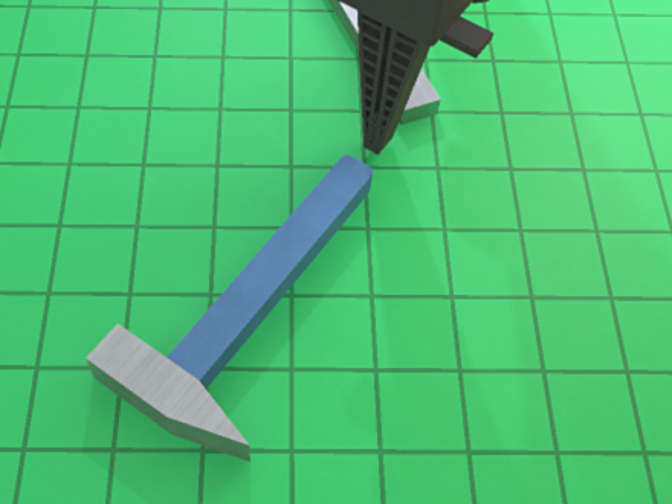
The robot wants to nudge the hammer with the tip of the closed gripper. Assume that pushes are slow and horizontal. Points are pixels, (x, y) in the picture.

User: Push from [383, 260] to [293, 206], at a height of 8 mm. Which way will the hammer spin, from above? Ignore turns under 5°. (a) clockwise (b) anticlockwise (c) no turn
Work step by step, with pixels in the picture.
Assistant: In the picture, it goes mostly left.
The center of mass is at [174, 376].
The push's line passes above the center of mass.
Pushing left, above the center of mass, turns it counterclockwise.
Answer: b
